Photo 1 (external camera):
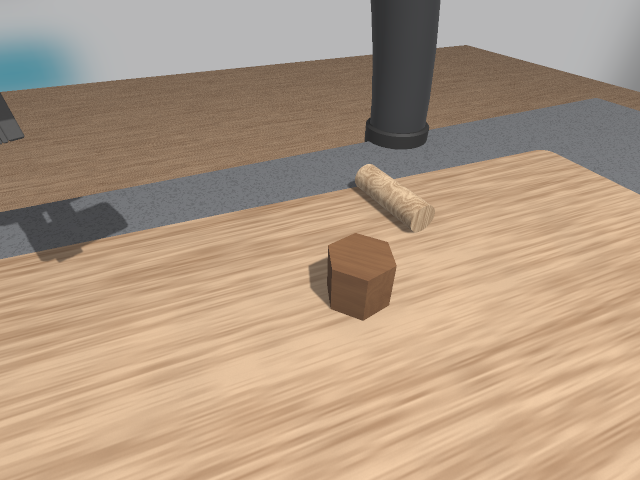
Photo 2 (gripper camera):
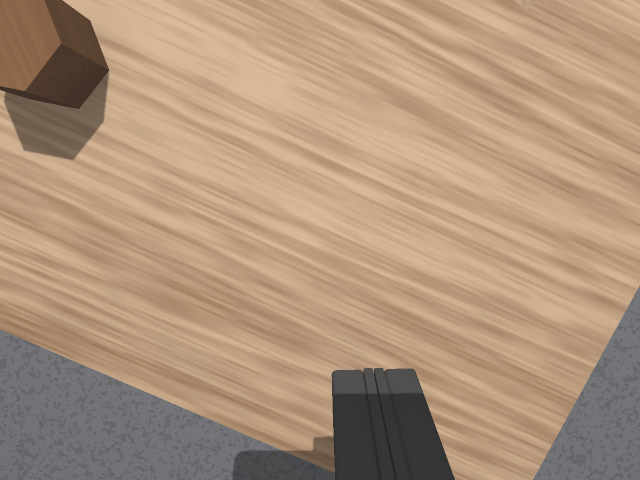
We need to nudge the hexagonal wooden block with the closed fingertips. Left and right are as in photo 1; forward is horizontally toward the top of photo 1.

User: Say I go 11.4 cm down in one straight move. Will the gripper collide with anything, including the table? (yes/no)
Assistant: no
